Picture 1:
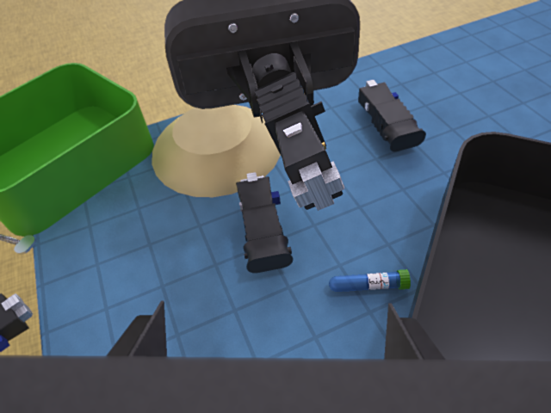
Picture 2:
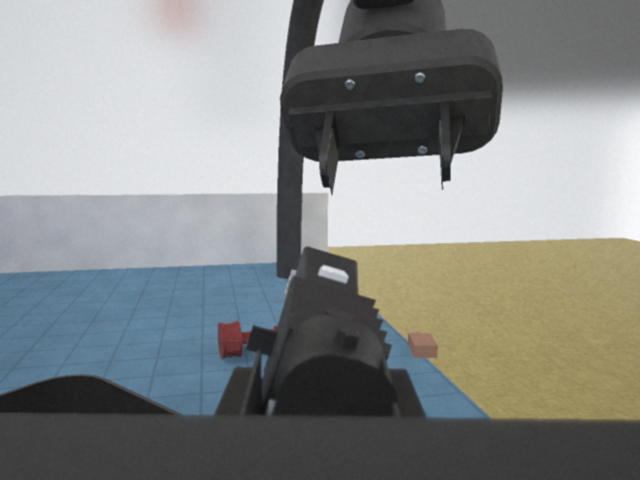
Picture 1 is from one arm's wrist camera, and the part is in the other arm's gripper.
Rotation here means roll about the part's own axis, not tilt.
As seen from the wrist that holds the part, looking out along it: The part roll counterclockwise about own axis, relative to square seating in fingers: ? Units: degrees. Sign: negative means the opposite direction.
-17
